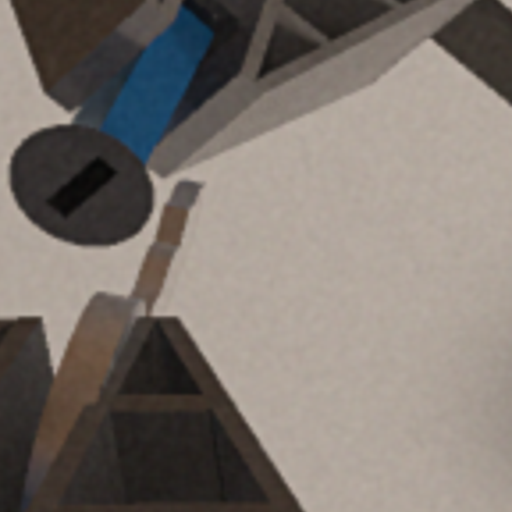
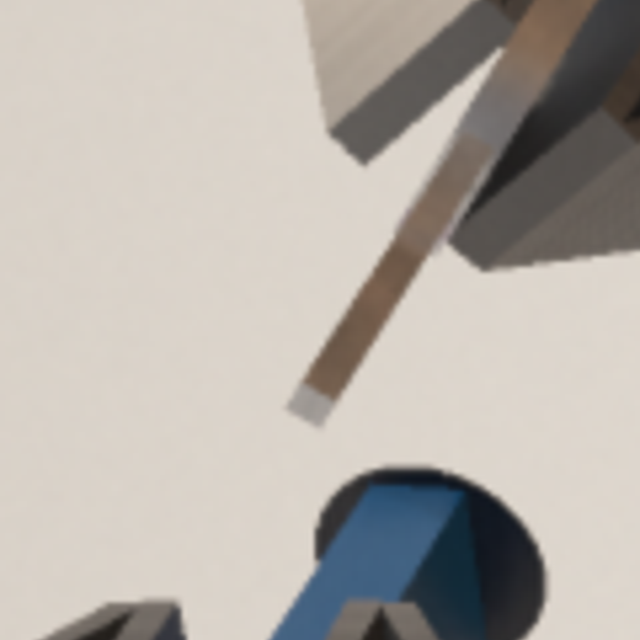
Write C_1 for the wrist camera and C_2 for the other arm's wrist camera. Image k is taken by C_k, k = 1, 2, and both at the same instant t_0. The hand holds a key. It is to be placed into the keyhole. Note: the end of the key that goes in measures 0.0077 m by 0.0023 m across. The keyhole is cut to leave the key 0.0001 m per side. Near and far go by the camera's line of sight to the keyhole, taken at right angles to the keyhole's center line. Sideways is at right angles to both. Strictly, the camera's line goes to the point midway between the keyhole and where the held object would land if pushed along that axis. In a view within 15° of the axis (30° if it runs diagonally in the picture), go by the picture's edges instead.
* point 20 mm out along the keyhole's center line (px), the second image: (537, 389)
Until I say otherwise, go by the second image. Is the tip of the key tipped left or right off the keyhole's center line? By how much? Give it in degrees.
right, 2°
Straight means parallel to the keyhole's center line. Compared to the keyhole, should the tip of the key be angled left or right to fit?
Left.
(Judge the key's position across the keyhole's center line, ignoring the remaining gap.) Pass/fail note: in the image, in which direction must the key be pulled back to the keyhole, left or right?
Right
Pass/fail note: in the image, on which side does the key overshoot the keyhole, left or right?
Left
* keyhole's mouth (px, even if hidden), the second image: (430, 566)
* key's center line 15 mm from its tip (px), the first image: (153, 283)
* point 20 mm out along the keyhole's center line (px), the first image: (9, 315)
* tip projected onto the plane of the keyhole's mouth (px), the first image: (197, 179)
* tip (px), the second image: (310, 405)
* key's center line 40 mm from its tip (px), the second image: (520, 76)
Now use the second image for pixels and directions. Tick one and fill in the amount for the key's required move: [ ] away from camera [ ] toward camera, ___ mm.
Away from camera, 3.7 mm
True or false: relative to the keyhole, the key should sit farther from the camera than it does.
True
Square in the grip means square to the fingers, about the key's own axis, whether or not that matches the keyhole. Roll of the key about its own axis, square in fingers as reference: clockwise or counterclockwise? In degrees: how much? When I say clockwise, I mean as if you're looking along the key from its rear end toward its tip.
clockwise, 15°
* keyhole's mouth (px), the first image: (81, 187)
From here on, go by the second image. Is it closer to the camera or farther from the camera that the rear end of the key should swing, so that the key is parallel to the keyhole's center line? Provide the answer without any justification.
farther
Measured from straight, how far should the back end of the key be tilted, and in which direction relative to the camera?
2°, away from the camera
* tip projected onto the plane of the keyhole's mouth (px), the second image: (296, 424)
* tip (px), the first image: (191, 191)
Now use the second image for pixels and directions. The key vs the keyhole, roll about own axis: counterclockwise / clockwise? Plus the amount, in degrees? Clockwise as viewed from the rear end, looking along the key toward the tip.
counterclockwise, 34°
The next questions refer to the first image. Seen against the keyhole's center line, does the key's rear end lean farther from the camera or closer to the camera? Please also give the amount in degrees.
closer, 3°
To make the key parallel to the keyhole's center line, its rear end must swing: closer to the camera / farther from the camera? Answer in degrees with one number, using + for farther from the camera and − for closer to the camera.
3
